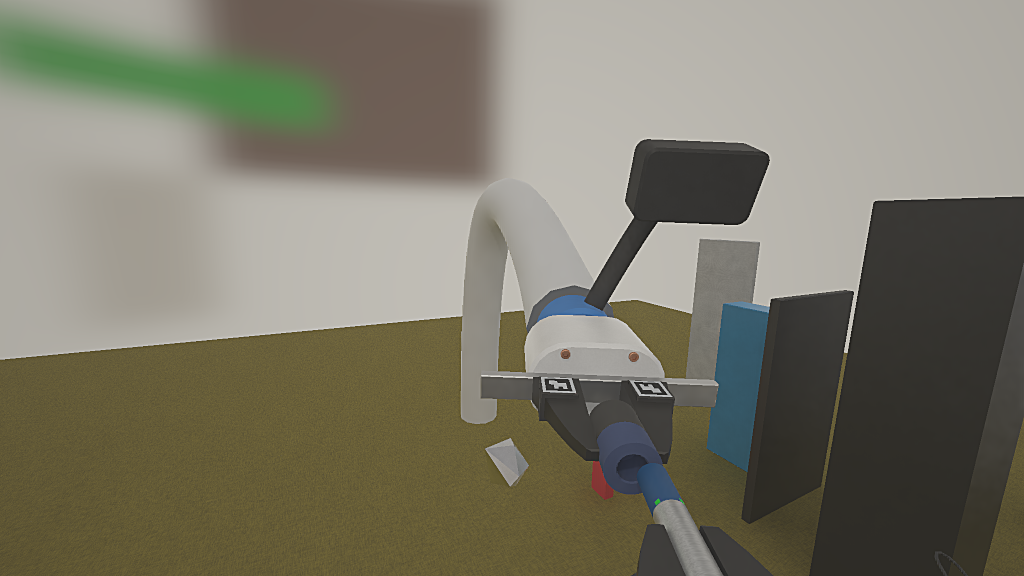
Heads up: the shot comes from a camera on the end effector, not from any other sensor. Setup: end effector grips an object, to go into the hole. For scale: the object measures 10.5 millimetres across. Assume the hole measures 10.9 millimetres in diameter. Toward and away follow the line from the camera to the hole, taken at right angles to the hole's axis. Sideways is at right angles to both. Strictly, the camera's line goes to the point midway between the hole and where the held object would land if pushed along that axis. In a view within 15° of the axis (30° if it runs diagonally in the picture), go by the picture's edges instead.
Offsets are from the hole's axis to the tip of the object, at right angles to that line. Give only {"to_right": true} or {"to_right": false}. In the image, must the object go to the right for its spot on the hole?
{"to_right": false}

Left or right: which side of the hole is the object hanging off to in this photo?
right

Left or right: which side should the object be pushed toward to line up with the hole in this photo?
left

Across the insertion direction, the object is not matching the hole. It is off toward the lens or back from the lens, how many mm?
Back from the lens, 3 mm.

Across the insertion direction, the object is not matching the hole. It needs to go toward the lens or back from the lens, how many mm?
Toward the lens, 3 mm.

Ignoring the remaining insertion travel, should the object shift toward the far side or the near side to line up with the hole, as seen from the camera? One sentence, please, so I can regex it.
It should shift toward the near side.
